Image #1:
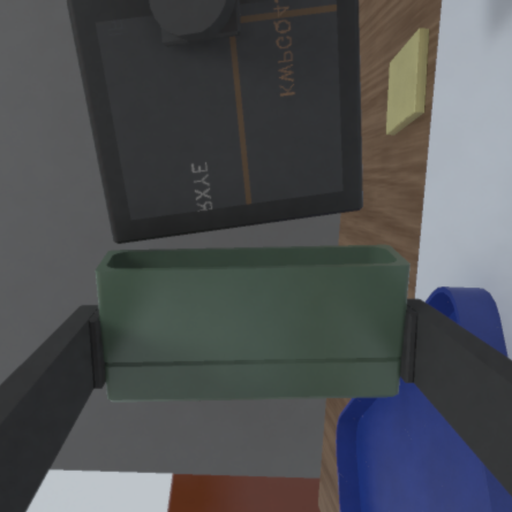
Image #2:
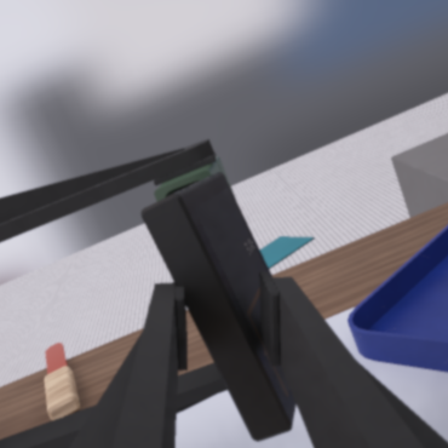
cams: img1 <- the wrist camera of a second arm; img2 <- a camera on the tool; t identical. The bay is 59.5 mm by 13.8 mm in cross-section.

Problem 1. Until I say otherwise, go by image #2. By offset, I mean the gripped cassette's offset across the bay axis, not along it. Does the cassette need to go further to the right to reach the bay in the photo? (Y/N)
N
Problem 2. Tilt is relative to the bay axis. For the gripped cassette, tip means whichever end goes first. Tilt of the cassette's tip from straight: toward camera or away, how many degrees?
Away, 3°
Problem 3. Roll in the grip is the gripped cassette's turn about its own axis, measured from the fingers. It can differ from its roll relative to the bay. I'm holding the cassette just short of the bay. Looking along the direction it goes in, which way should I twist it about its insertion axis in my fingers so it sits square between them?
Clockwise
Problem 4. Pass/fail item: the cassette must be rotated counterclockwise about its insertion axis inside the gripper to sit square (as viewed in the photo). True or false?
False
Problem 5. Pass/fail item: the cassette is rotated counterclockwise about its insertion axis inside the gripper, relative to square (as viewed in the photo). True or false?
True
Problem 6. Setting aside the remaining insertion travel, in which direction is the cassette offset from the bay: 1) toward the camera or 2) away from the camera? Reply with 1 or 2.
1
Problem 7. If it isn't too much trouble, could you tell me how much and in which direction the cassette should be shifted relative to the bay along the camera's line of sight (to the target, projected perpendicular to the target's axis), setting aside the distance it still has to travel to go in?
7 mm away from the camera
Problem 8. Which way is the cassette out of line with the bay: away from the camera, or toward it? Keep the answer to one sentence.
It is out of line toward the camera.
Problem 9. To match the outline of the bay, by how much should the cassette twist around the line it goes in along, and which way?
Clockwise, 5°.
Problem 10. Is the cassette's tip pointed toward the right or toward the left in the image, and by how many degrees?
Toward the right, 6°
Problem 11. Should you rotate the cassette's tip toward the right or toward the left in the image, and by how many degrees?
Toward the left, 6°
